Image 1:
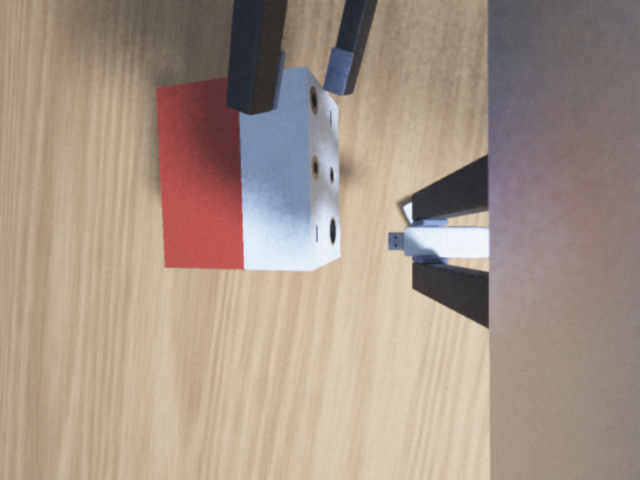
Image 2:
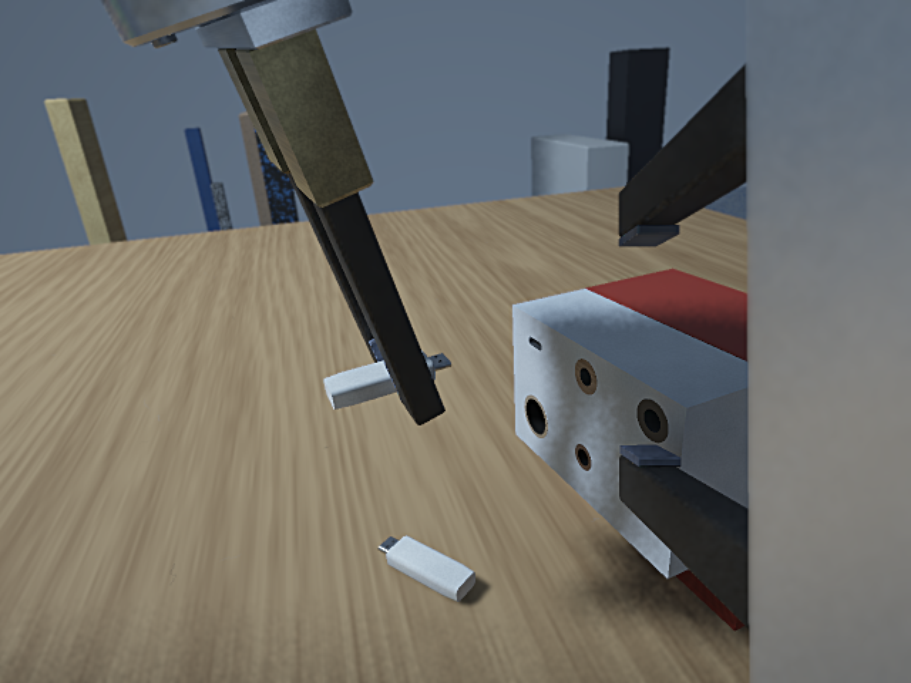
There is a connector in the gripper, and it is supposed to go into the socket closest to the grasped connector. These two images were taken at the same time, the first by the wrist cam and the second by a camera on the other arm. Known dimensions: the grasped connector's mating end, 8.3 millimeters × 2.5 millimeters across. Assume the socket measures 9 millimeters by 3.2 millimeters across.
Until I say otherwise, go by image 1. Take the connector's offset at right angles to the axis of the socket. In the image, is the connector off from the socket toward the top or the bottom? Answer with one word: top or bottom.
bottom
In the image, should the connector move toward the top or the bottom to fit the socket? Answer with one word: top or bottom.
top
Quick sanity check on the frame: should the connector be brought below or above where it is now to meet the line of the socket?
Above
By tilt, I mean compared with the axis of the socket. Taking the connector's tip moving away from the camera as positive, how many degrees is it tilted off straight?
-2.7°
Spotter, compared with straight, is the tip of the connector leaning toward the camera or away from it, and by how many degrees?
Toward the camera, 2.7°
